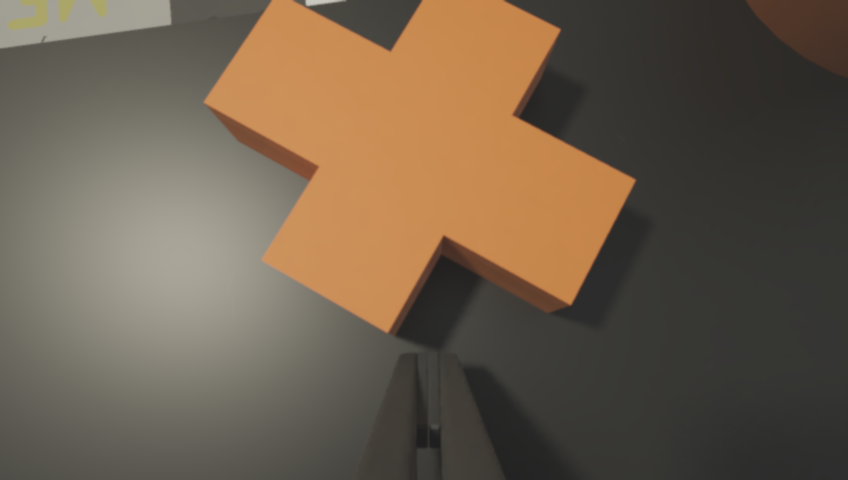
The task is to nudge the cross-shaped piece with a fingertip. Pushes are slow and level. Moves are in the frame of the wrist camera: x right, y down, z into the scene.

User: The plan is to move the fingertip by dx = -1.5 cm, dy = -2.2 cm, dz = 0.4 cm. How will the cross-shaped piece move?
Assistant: It slides, and turns clockwise by about 20° (seen from above).

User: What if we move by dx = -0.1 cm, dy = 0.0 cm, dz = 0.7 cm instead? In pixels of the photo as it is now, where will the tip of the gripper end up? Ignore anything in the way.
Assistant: [424, 355]

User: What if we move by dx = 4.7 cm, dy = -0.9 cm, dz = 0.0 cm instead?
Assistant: [664, 316]

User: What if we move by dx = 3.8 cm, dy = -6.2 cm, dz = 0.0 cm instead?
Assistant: [619, 48]

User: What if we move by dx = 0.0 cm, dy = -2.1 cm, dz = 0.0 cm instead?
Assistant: [428, 255]
